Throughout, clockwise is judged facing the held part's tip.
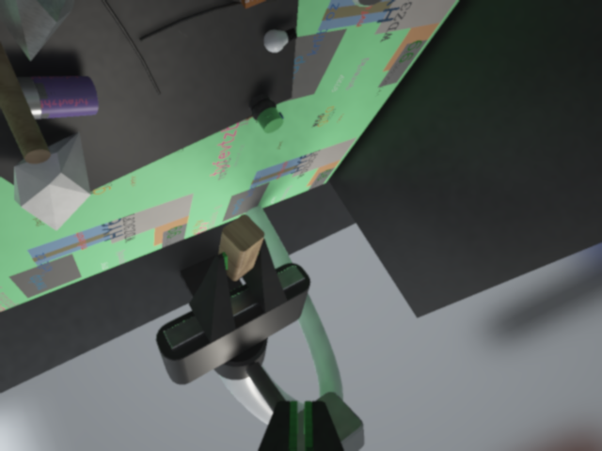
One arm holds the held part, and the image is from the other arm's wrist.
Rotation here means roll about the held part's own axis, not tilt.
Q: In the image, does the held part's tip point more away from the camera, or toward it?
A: Toward
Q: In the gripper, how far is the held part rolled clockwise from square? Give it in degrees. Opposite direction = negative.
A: -13
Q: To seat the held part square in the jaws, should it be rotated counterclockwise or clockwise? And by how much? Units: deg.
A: 13° clockwise
